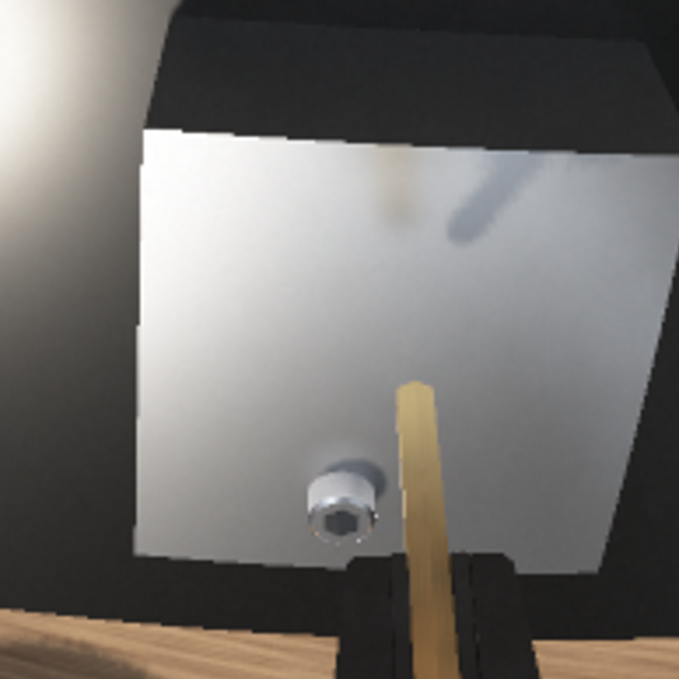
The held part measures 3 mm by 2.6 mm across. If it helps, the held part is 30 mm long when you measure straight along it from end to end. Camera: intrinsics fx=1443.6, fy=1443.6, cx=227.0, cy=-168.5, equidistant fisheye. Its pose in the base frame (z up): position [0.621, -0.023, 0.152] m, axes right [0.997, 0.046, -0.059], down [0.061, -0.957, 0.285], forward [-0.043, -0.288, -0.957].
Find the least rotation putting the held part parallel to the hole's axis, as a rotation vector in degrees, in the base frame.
[0, 0, 0]
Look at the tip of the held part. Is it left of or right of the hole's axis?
Right
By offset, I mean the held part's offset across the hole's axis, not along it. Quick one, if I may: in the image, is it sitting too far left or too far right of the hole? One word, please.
right
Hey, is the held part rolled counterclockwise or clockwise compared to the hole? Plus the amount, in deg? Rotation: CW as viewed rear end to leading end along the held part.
Can't tell exactly from this view: probably between 22 degrees clockwise and 12 degrees counterclockwise. A closer look or another angle would help.
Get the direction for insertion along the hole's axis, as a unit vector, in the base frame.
[0.00, 0.00, -1.00]
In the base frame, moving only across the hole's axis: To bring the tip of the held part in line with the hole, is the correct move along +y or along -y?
-y
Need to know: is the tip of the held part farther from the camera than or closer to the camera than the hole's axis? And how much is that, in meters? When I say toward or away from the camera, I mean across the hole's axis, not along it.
0.022 m closer
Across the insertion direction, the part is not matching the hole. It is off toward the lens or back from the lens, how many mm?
Toward the lens, 22 mm.
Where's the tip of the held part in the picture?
[414, 394]
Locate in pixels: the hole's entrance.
[341, 523]
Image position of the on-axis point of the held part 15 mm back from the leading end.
[425, 535]
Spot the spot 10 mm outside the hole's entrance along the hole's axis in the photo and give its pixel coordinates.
[341, 605]
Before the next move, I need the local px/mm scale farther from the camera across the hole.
8.0
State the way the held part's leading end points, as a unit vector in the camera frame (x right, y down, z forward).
[0.06, -0.29, 0.96]
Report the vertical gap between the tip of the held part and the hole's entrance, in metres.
0.009
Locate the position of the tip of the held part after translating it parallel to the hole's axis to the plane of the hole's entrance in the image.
[408, 321]
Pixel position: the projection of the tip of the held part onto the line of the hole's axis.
[341, 598]
